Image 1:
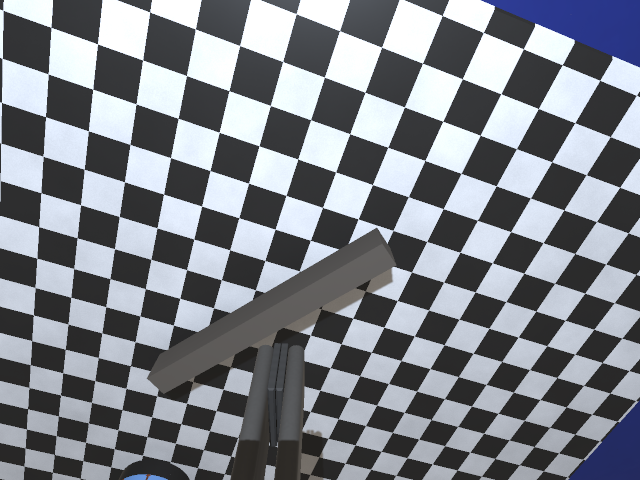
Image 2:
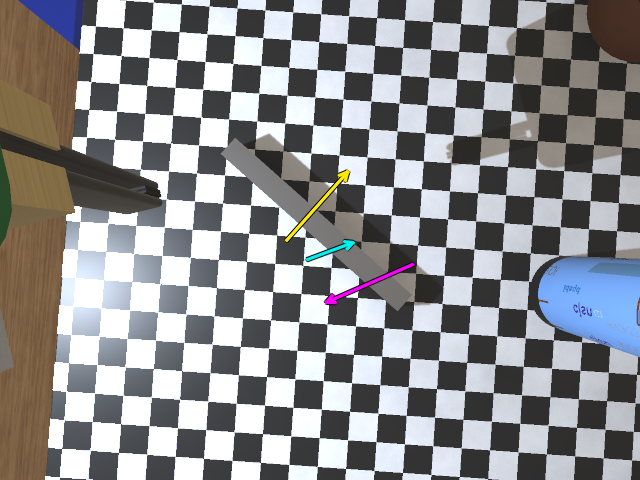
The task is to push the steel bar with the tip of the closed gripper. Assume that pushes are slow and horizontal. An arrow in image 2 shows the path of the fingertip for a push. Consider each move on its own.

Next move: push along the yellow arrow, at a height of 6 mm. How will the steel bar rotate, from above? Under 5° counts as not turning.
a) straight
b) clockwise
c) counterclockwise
b

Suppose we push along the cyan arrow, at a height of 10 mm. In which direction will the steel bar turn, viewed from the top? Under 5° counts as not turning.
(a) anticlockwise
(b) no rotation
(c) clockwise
a
